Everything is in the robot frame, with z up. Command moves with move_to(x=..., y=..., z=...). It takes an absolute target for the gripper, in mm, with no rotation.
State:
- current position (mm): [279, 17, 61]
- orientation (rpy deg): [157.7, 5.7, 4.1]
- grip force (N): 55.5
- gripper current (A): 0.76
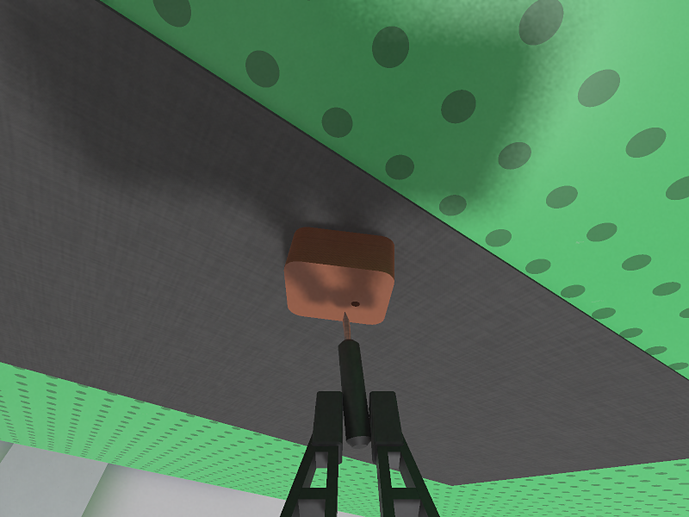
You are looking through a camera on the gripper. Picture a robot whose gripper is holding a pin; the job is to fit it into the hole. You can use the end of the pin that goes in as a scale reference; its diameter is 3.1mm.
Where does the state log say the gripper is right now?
[279, 17, 61]
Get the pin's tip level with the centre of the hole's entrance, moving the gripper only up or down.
move_to(x=279, y=17, z=58)
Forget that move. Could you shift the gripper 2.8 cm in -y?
move_to(x=279, y=-11, z=61)
